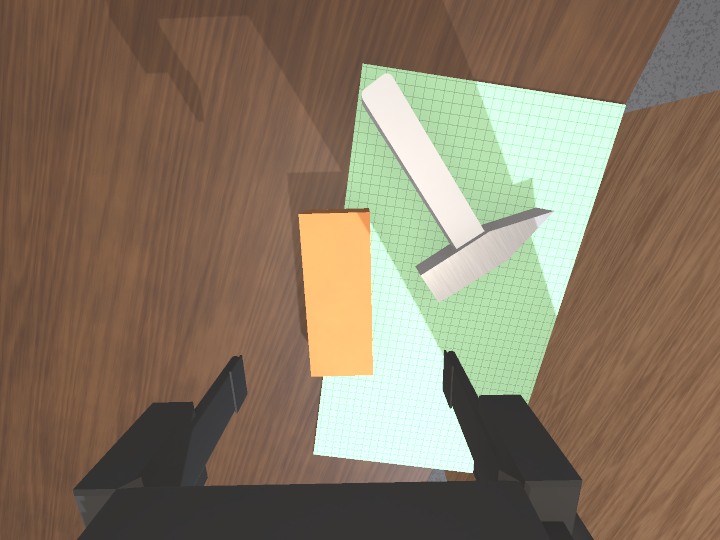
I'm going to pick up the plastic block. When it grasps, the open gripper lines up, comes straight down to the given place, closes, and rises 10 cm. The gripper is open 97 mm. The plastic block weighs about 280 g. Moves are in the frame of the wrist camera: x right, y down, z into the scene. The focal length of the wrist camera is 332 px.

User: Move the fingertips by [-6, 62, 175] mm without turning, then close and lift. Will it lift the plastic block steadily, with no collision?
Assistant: No
